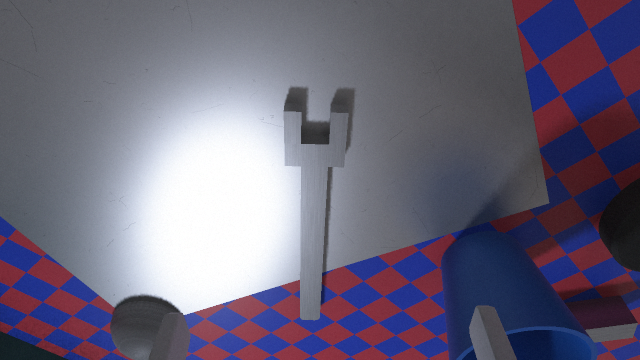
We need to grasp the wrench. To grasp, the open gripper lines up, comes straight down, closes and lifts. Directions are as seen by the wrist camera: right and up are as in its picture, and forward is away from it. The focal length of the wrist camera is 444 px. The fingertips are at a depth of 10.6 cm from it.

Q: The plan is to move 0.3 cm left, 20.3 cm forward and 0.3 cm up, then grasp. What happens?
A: It's held firmly, and lifts cleanly.

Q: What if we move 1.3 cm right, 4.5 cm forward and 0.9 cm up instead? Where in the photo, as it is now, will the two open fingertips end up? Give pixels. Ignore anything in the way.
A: (265, 254) and (466, 249)

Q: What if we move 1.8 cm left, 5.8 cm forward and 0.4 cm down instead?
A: (185, 284) and (369, 280)

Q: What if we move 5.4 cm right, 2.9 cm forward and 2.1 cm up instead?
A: (391, 224) and (617, 218)

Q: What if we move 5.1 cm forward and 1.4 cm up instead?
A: (230, 238) and (422, 233)

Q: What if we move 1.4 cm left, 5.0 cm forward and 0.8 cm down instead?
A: (188, 300) and (382, 296)
